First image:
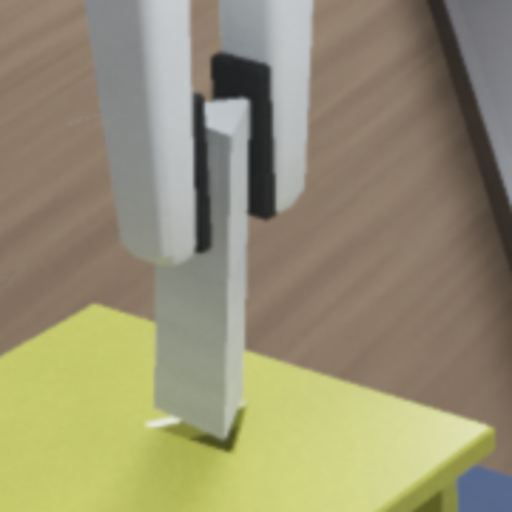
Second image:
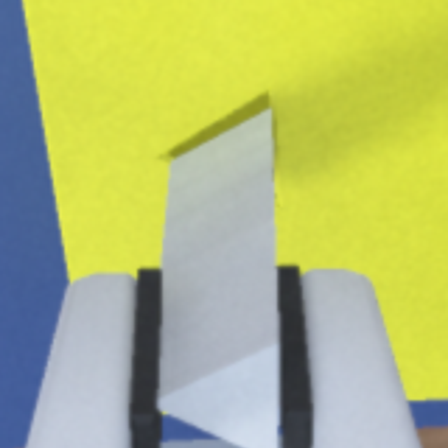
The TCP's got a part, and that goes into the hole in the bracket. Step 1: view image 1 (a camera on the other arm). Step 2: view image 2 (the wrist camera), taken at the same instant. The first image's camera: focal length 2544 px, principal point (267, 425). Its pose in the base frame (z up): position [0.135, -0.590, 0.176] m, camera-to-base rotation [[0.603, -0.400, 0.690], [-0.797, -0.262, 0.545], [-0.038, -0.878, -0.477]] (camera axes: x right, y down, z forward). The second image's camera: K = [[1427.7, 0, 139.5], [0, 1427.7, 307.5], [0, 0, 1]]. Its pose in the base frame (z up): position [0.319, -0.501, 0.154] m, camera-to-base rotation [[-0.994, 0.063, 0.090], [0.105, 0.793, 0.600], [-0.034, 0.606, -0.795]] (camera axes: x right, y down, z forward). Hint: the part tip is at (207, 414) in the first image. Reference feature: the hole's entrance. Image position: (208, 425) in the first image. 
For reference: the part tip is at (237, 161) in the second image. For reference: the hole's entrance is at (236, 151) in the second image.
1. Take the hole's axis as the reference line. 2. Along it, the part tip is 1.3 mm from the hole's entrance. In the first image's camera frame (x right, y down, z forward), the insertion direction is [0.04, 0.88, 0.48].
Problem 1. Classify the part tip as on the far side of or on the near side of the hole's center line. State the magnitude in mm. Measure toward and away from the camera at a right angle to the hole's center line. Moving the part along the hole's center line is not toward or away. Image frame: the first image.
Far side, 0.1 mm
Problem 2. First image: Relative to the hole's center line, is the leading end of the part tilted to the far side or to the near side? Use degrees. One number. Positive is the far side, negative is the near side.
1
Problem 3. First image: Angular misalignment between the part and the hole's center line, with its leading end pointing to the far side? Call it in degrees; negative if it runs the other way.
1
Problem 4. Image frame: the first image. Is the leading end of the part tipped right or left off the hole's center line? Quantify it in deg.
Left, 4°
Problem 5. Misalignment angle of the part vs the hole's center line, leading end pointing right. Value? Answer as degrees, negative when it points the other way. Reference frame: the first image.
-4
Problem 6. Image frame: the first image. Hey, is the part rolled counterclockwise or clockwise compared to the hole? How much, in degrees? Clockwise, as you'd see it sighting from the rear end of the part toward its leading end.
Clockwise, 3°
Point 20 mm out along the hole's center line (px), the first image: (199, 257)
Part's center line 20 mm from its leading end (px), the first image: (210, 246)
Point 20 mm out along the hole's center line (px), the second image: (242, 286)
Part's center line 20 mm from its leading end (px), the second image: (235, 284)
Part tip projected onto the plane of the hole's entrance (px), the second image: (236, 153)
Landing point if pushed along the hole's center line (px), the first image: (207, 425)
